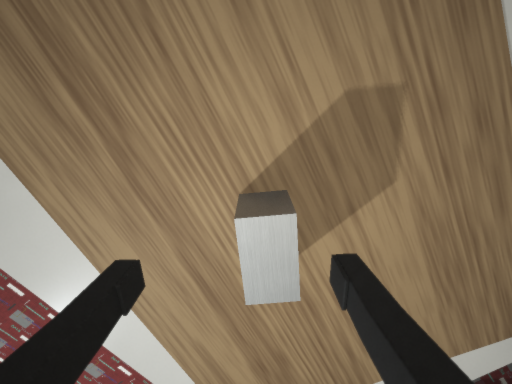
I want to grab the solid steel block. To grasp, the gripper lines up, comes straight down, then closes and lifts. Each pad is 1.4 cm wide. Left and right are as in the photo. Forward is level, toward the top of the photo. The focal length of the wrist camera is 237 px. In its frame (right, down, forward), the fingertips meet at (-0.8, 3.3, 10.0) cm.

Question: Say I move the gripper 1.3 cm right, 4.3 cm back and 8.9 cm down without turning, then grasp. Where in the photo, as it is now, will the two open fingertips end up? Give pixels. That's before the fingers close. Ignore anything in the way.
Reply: (213, 248) and (308, 245)

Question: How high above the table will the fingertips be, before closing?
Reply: 2.6 cm

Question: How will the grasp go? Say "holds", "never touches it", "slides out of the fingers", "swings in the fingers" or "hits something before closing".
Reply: holds

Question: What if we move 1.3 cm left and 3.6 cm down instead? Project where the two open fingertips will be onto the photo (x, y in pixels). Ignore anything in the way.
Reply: (149, 232) and (288, 228)

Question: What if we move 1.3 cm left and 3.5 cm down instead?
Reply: (148, 232) and (288, 229)
